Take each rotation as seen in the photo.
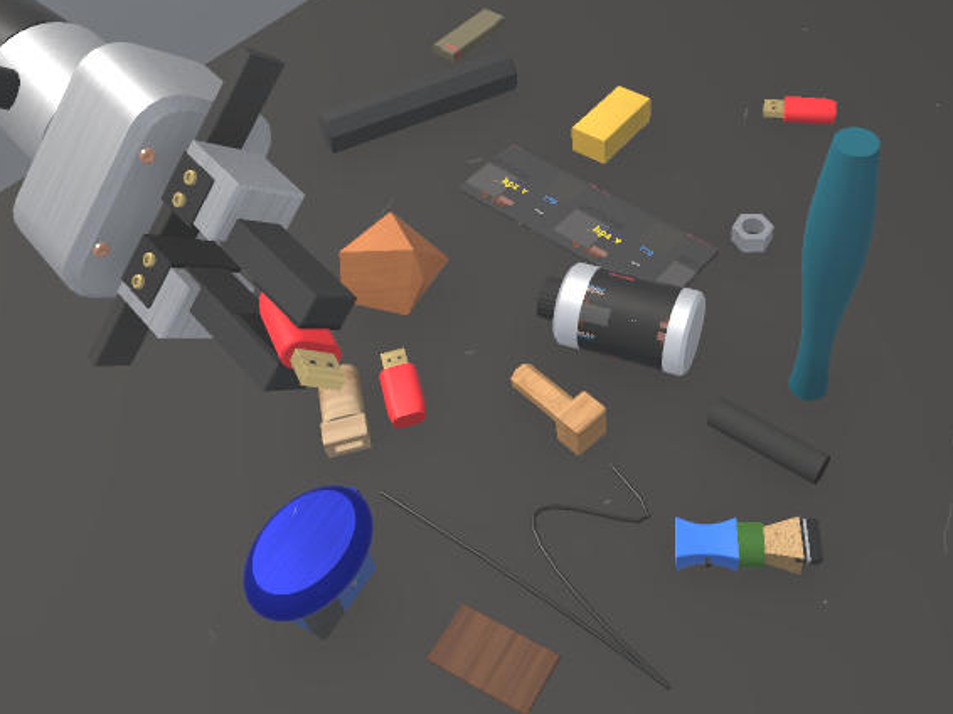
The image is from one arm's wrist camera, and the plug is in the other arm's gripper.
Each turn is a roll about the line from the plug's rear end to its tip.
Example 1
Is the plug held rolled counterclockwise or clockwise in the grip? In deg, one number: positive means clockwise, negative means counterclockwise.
-5
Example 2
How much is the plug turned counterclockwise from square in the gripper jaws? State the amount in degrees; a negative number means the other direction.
5
